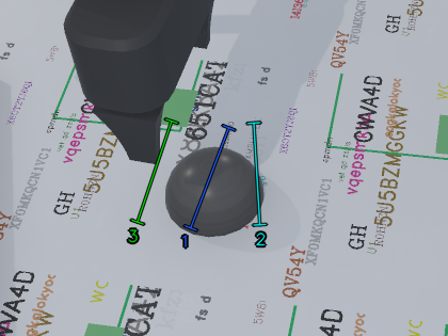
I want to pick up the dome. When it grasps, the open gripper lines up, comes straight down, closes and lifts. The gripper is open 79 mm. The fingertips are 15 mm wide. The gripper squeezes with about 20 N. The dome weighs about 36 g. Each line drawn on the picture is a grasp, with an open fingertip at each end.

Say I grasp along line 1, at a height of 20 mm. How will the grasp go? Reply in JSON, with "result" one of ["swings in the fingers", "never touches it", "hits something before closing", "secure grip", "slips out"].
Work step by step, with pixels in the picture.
Open fingertips: (190, 227) and (228, 127)
Way in: clear.
The fingers overlap it by 11 mm from their tips.
They meet a corner or a slope.
That's too steep for friction to hold.
Answer: {"result": "slips out"}
